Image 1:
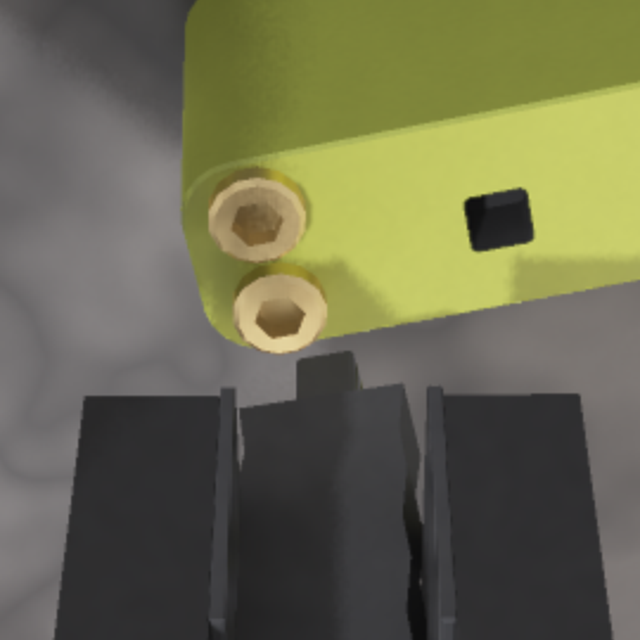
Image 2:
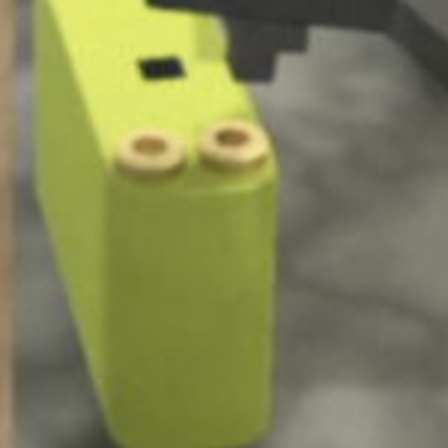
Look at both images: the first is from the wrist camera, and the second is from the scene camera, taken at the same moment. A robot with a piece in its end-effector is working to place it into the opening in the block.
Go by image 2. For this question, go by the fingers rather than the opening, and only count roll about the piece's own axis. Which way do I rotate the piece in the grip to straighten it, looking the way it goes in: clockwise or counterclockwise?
clockwise
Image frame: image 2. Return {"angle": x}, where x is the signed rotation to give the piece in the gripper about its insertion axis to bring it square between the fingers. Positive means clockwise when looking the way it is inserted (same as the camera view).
{"angle": 11}
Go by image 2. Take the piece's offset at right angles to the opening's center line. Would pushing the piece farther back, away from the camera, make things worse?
No
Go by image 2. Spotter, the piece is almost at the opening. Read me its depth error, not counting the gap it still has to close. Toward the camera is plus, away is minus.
+12 mm
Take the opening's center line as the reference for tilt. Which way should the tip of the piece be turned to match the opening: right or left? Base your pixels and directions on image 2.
Right
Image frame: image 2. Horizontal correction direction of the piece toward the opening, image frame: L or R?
L
